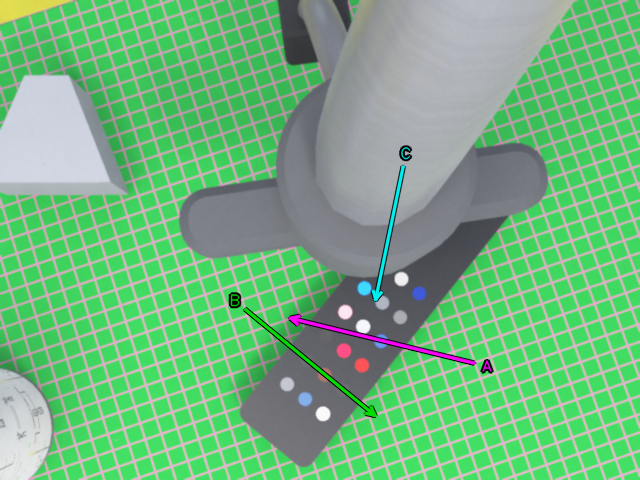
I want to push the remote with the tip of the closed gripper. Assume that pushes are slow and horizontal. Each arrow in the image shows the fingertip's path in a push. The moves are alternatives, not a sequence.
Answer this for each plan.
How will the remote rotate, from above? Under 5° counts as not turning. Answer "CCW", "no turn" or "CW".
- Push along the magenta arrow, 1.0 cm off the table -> CW
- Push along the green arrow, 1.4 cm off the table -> CCW
